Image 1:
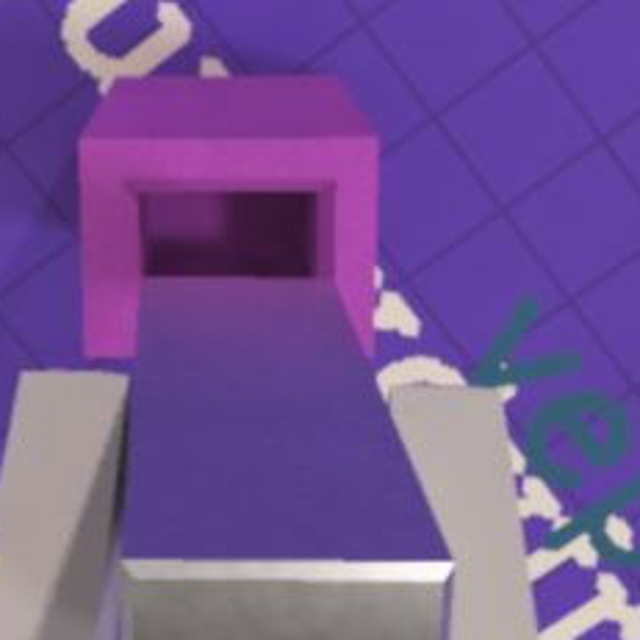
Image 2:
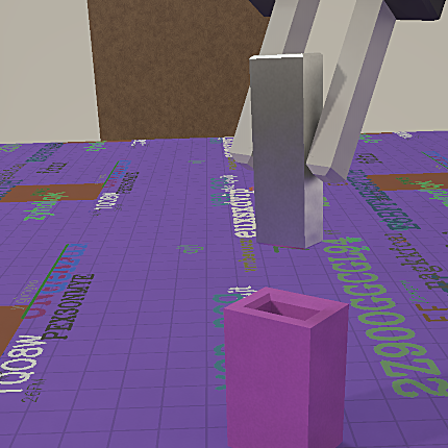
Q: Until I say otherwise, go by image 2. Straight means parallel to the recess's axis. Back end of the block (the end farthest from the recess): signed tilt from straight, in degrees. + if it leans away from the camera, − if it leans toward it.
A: 1.6°
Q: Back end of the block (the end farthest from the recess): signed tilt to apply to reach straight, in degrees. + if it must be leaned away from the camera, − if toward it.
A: -1.6°
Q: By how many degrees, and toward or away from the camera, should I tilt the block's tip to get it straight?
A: 1.6 degrees, away from the camera.
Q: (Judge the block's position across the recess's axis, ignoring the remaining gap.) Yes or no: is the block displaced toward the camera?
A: No
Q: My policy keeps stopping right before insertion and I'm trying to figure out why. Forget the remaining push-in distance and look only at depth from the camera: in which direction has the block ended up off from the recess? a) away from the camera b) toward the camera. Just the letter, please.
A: a
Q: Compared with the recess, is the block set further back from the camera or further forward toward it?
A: Further back
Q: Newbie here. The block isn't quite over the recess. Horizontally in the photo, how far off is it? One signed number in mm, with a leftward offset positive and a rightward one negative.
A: -1 mm
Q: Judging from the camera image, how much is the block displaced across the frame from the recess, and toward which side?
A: 1 mm toward the right
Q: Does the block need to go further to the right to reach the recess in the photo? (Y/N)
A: N
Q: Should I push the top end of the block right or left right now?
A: Right
